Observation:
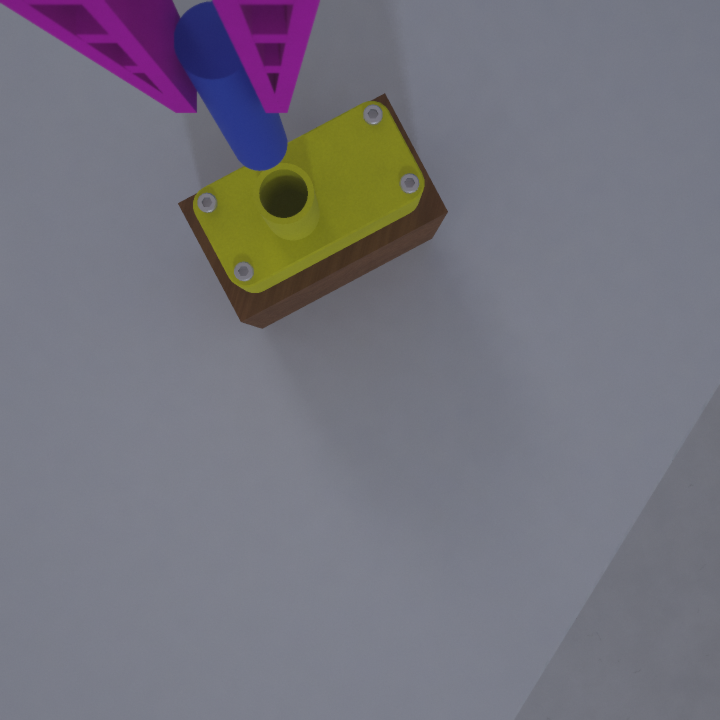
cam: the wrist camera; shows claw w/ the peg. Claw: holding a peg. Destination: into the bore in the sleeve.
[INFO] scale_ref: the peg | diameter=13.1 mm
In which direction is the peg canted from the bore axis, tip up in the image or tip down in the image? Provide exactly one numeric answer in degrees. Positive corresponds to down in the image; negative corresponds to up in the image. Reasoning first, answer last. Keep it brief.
Tip at (260, 143)
50 mm back along its center line: (223, 64)
If it were straight, that would be at (226, 69)
The difference has a component of 5.4 px up in the image
At about 5.61 px/mm, that's 5.4 / 5.61 = 1.0 mm
Its back end leans asin(1.0 / 50) = 1° that way, so its tip points down in the image
So: 1
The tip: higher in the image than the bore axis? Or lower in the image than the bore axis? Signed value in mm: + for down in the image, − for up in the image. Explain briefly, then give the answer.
Tip at (260, 143), bore at (283, 193)
Gap along the axis ≈ 41.5 mm
Pushed straight in, it lands at (277, 181)
Its miss has a component of 12.2 px up in the image
Scale that way ≈ 3.45 px/mm
Offset = 12.2 / 3.45 = 3.5 mm
So: -3.5
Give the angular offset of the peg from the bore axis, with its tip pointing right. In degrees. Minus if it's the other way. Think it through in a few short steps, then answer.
Tip at (260, 143)
50 mm back along its center line: (223, 64)
If it were straight, that would be at (226, 69)
The difference has a component of 2.3 px left
At about 5.61 px/mm, that's 2.3 / 5.61 = 0.4 mm
Its back end leans asin(0.4 / 50) = 0° that way
So: 0
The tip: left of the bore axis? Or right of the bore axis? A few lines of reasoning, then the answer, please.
Tip at (260, 143), bore at (283, 193)
Gap along the axis ≈ 41.5 mm
Pushed straight in, it lands at (277, 181)
Its miss has a component of 5.9 px left
Scale that way ≈ 3.45 px/mm
Offset = 5.9 / 3.45 = 1.7 mm
So: Left
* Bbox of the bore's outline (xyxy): [259, 169, 307, 217]
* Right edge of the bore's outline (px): (307, 193)
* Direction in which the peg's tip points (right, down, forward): [0.01, 0.02, 1.00]
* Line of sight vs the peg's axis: 17°
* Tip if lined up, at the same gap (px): (267, 158)
